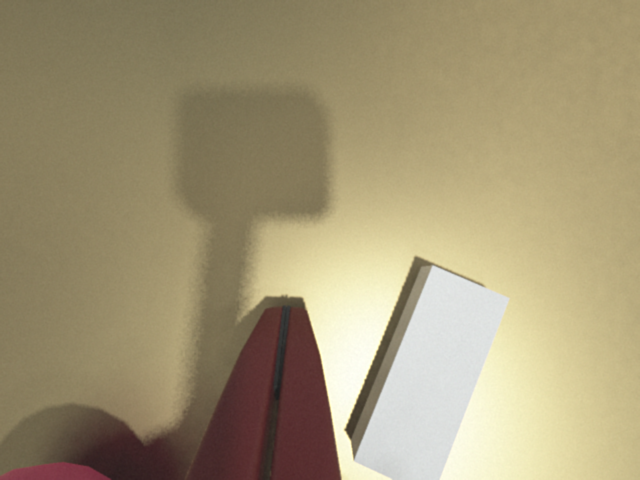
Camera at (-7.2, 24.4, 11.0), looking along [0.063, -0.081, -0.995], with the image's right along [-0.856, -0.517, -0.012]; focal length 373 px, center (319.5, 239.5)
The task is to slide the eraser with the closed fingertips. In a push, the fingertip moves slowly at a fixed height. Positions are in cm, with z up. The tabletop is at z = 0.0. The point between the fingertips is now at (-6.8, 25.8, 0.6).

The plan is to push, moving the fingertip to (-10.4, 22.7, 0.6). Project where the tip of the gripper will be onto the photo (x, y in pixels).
(456, 283)

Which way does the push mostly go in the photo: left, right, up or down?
right

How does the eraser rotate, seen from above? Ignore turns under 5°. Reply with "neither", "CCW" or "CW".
CW
